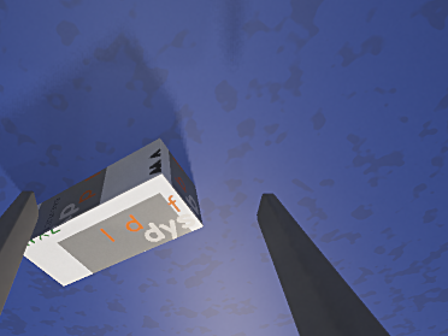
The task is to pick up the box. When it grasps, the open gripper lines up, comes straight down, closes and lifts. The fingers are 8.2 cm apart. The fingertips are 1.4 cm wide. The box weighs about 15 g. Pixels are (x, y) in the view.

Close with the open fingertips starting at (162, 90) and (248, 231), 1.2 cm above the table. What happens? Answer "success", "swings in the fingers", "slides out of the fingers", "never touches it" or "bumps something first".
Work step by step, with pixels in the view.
Way in: clear.
Between the pads: nothing. They close 0.5 cm to the side of it.
Answer: never touches it
